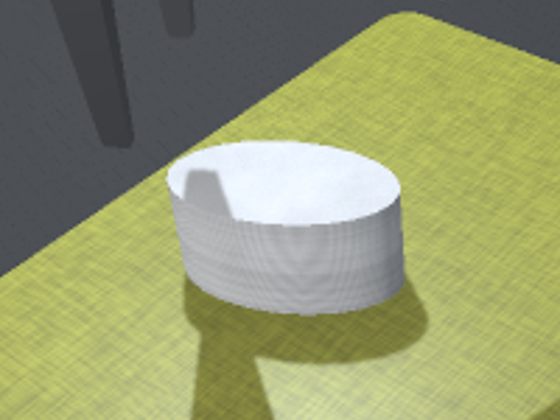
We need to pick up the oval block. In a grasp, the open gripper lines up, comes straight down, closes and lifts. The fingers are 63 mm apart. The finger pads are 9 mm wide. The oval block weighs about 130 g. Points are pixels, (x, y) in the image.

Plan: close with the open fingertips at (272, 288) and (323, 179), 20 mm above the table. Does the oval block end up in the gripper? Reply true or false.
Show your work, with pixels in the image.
Way in: clear.
The fingers overlap it by 23 mm from their tips.
Width at the pads: 47 mm
Once gripped, the pads press on it head-on.
Weight: about 130 g
Center of mass: (288, 226), 4 mm horizontally from the middle of where it's gripped
The pads can hold that.
Answer: true
